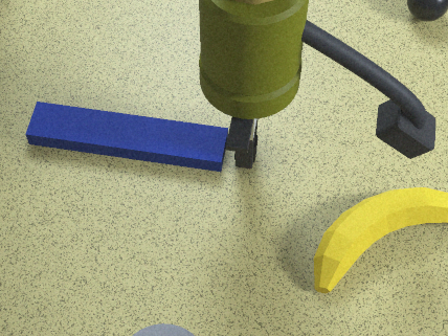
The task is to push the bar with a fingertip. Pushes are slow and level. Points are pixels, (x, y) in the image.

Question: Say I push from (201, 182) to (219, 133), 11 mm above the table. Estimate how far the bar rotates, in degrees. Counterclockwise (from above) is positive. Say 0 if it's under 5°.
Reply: 23
